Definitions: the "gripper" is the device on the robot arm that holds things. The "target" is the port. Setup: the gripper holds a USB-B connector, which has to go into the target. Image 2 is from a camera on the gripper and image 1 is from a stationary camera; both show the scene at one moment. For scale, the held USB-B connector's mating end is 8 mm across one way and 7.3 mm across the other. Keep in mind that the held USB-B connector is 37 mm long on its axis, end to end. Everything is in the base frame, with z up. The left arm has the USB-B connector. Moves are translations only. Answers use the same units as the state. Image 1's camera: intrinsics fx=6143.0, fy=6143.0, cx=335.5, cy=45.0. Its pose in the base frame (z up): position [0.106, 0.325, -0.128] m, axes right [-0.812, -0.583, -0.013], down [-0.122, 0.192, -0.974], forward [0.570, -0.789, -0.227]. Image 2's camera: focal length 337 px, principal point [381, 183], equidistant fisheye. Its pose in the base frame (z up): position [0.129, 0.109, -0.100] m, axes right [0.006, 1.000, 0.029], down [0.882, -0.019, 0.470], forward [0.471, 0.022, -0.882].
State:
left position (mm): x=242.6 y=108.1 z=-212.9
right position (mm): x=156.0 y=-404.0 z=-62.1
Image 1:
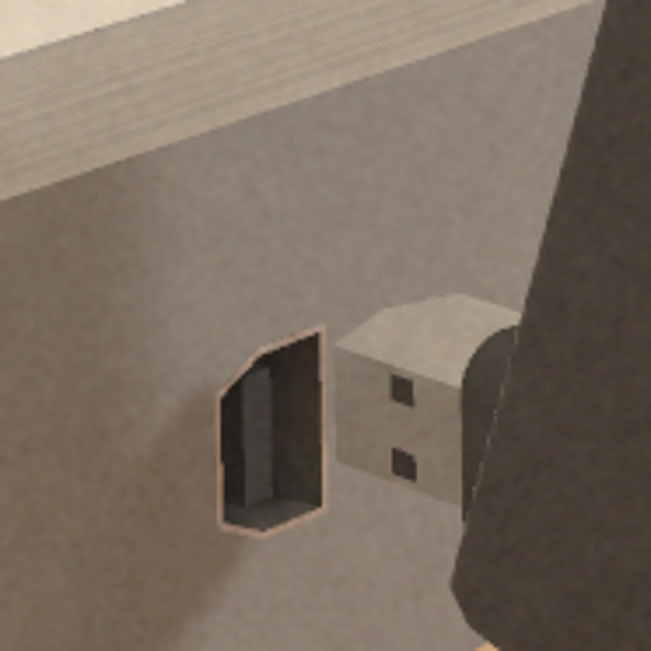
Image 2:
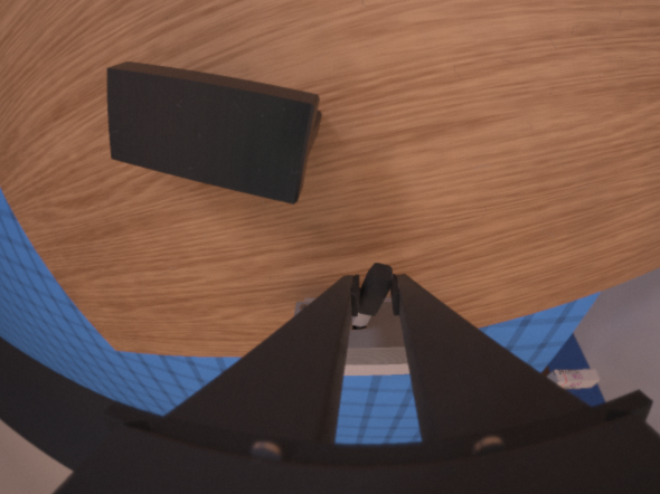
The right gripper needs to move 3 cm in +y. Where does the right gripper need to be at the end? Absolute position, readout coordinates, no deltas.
x=156.0 y=-374.0 z=-62.1
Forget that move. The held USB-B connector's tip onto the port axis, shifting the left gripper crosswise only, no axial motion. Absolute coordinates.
x=242.6 y=107.8 z=-216.7
